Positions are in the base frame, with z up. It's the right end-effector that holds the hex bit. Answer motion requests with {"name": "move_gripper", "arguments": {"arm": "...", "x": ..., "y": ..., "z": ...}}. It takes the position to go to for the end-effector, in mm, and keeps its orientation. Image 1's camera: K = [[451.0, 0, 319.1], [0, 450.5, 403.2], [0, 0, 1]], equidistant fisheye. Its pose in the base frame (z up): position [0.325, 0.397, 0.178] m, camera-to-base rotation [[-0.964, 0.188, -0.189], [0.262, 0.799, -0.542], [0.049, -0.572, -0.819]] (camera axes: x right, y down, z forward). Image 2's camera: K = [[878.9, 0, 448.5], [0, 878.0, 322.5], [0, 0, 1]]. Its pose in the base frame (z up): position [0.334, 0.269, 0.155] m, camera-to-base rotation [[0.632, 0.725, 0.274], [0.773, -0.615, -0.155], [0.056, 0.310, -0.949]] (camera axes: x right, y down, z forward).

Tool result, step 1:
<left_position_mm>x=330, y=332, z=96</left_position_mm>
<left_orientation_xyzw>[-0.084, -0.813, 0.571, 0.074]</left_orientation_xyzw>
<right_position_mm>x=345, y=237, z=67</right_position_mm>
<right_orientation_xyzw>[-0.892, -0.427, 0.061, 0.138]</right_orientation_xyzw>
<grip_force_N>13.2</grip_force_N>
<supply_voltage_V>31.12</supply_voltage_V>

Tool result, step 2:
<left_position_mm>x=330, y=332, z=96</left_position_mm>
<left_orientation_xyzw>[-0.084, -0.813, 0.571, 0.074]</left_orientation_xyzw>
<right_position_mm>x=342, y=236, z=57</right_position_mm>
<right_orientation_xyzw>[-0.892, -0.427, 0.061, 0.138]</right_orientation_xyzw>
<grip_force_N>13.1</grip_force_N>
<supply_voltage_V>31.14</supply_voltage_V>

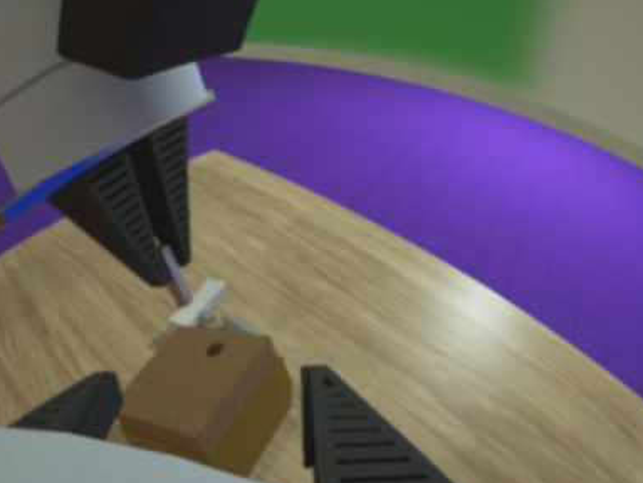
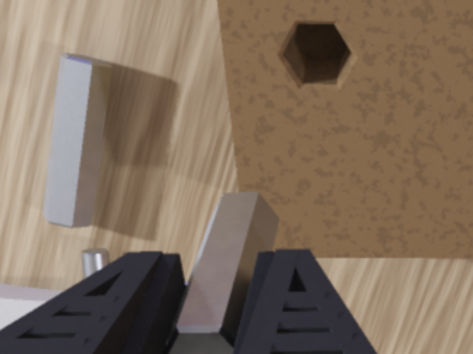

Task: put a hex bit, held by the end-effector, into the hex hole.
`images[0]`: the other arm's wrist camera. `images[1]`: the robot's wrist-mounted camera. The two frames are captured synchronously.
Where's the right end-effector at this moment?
x=342, y=236, z=57
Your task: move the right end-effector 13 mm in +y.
{"name": "move_gripper", "arguments": {"arm": "right", "x": 342, "y": 249, "z": 57}}
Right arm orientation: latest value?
[-0.892, -0.427, 0.061, 0.138]
